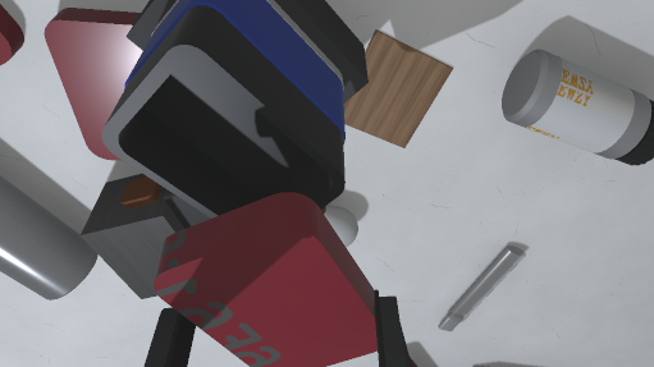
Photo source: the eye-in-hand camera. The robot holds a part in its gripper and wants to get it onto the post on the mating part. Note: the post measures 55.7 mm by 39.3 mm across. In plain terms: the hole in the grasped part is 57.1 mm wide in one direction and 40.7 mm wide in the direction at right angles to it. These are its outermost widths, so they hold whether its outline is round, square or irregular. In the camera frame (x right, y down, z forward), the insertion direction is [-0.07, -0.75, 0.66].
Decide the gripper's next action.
Tilt the part's back end 3 degrees left and 2 degrees toward the camera, pivoting on its leading end. Turn it 19 degrees counterclockwise, as seen from its back end. Move the part 18.5 mm left and 22.6 mm toward the camera. Then slide it straight on.
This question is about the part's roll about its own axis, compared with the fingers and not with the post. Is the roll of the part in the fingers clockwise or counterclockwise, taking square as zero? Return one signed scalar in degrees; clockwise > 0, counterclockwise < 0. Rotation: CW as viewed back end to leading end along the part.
-21
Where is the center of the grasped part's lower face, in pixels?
[284, 282]
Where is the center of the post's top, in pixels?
[231, 164]
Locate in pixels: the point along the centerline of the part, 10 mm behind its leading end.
[284, 310]
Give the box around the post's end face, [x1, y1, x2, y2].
[92, 33, 353, 252]
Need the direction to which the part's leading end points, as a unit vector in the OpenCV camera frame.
[-0.11, -0.78, 0.62]
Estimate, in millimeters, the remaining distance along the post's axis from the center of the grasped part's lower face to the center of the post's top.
20.0 mm
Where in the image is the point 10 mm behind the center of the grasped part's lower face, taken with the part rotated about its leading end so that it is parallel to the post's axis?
[282, 309]
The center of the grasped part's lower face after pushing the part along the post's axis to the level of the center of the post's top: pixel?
[287, 235]
